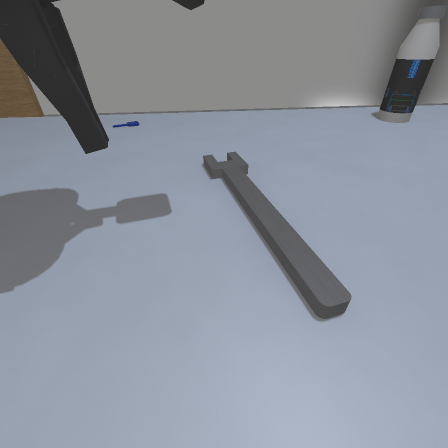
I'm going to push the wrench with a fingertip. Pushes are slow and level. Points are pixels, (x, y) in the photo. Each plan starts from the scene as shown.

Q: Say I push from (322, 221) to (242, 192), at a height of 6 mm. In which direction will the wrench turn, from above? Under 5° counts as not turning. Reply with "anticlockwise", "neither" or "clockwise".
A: neither

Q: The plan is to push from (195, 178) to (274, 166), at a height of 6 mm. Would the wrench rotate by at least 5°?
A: Yes

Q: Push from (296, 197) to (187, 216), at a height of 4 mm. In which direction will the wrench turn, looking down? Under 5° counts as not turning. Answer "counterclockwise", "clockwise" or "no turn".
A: clockwise

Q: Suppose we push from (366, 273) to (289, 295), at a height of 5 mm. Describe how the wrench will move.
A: It slides, and turns clockwise by about 15° (seen from above).

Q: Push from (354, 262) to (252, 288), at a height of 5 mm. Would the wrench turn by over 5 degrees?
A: Yes
